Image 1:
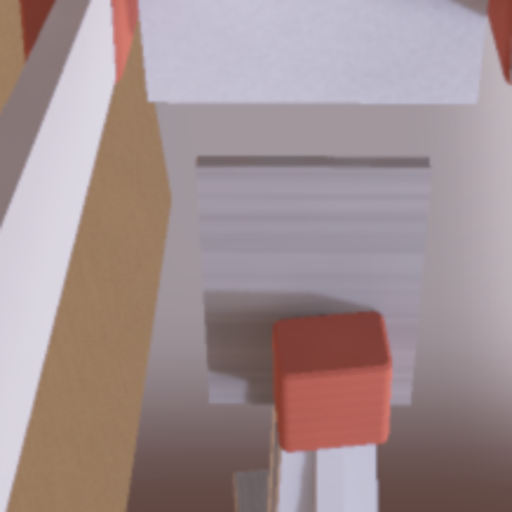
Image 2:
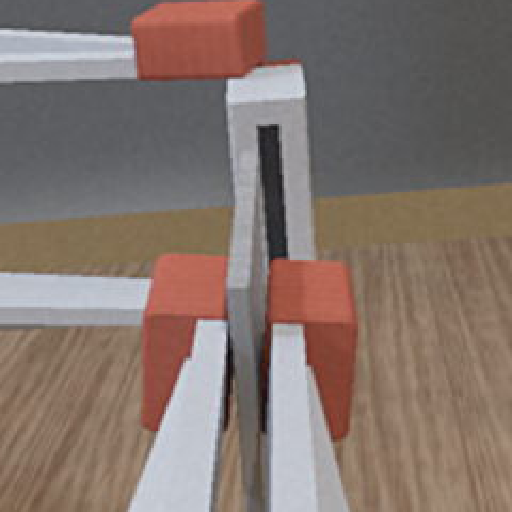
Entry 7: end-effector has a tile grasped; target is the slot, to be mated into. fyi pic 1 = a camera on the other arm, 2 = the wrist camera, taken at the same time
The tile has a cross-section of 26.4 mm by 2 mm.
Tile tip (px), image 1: (313, 161)
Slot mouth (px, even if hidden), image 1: (312, 72)
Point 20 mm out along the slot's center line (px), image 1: (311, 197)
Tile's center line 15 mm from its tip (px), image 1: (312, 250)
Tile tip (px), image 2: (256, 251)
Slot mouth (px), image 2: (275, 223)
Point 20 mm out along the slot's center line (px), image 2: (277, 276)
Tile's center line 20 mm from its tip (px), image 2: (252, 313)
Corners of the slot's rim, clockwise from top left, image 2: (256, 125), (279, 123), (292, 316), (270, 317)
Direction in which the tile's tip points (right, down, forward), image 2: [0.04, -0.43, 0.90]
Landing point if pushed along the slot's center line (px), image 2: (256, 223)
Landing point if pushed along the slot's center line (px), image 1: (314, 88)
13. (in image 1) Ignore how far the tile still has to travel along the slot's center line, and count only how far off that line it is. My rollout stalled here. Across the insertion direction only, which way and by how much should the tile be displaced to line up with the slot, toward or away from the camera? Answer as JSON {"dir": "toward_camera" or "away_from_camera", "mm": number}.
{"dir": "away_from_camera", "mm": 3}
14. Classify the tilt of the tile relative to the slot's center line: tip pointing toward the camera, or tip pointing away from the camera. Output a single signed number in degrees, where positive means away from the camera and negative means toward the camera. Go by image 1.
1
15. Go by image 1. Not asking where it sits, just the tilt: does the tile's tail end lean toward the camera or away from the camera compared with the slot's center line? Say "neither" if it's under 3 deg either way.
neither
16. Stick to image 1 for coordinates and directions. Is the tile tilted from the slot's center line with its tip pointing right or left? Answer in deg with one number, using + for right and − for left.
0
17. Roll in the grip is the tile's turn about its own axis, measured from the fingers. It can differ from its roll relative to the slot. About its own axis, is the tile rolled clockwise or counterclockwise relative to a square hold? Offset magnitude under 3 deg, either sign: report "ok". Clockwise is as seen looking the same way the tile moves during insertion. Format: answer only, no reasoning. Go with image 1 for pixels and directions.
Counterclockwise
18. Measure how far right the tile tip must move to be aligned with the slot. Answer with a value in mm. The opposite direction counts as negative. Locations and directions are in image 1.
0
